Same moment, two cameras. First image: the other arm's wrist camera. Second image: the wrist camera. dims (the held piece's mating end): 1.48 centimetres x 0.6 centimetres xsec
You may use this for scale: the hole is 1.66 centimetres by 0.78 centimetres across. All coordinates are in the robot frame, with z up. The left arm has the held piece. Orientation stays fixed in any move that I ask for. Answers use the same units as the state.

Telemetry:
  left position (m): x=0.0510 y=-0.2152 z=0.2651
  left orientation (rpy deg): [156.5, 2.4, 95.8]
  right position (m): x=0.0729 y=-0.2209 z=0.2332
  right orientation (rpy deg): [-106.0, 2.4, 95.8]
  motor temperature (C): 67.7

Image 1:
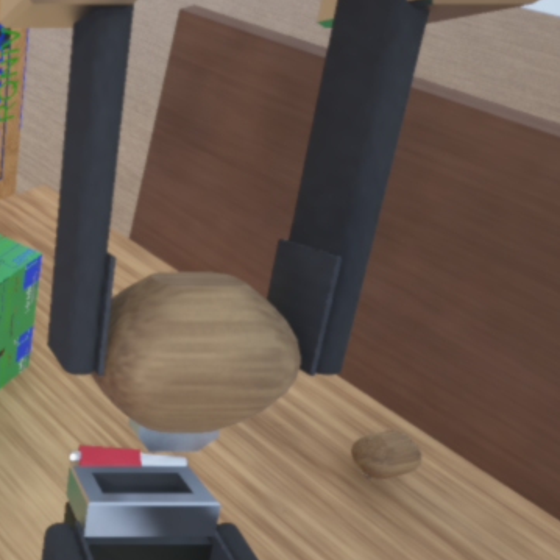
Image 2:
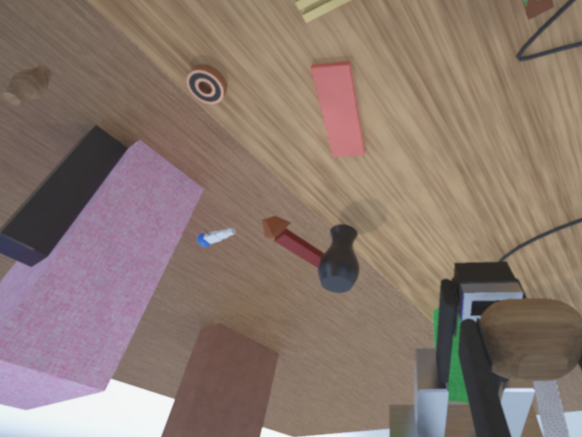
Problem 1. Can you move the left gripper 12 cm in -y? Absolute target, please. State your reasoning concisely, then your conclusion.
Now at x=0.0510 y=-0.2152 z=0.2651
Move by x=0.0000 y=-0.1200 z=0.0000
x: 0.0510 + 0.0000 = 0.0510
y: -0.2152 - 0.1200 = -0.3352
z: 0.2651 + 0.0000 = 0.2651
So: x=0.0510 y=-0.3352 z=0.2651
